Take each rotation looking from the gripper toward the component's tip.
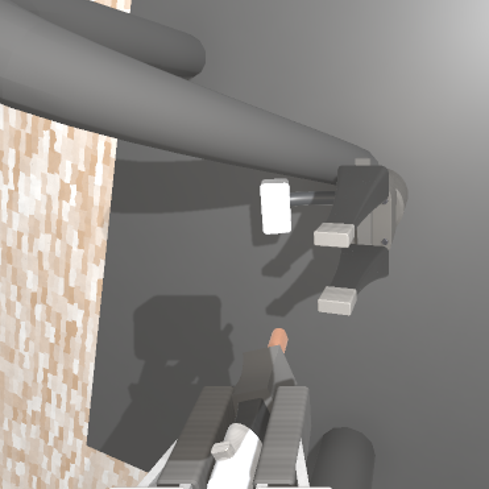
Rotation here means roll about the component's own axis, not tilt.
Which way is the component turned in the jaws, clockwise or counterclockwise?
counterclockwise

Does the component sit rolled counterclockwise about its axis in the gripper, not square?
yes
